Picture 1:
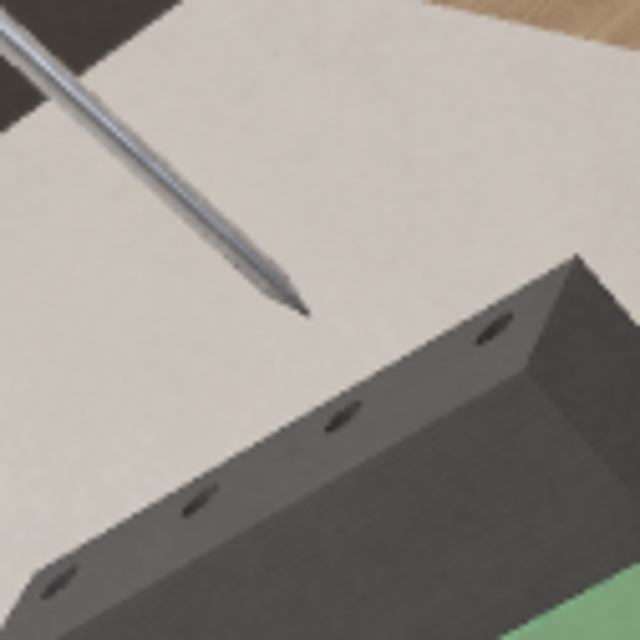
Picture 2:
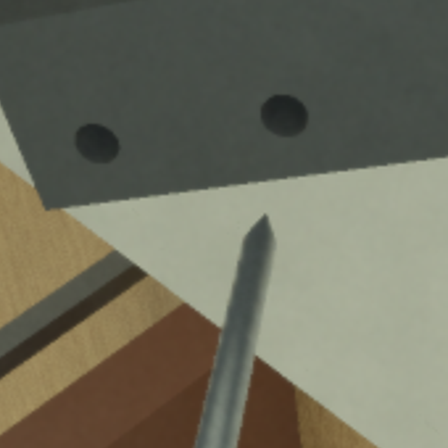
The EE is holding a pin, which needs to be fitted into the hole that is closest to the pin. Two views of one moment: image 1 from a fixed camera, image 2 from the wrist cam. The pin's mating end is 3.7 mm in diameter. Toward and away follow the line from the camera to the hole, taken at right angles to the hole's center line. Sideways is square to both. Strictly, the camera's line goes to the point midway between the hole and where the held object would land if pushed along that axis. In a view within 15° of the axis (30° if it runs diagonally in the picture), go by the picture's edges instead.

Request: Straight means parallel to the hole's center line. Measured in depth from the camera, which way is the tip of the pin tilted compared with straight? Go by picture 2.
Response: Away from the camera
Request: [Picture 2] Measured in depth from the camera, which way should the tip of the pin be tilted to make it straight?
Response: Toward the camera
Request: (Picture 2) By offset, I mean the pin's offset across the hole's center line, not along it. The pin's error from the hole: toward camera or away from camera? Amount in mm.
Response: Away from camera, 6 mm.
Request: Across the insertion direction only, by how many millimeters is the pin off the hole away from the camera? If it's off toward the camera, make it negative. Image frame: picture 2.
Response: +6 mm
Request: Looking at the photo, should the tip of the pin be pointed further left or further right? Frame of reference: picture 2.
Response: It should be pointed further right.
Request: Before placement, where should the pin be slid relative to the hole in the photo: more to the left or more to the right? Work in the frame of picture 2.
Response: It should be slid more to the left.
